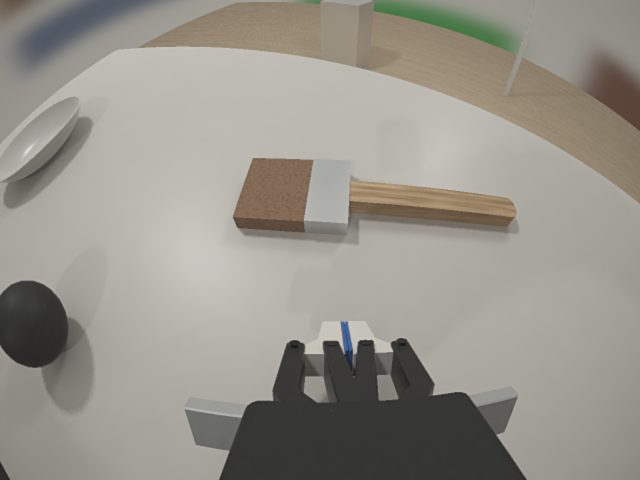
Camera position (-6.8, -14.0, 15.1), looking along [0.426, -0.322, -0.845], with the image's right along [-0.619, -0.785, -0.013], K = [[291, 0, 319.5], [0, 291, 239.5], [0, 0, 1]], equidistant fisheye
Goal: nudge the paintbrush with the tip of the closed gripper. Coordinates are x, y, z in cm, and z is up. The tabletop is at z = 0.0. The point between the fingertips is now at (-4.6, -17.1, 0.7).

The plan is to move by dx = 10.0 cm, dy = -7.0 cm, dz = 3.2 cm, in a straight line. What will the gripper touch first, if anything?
Nothing

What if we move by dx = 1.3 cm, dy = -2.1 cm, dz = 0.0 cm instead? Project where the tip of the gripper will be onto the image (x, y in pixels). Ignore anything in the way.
(358, 289)

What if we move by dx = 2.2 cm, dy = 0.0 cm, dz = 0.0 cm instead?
(317, 300)
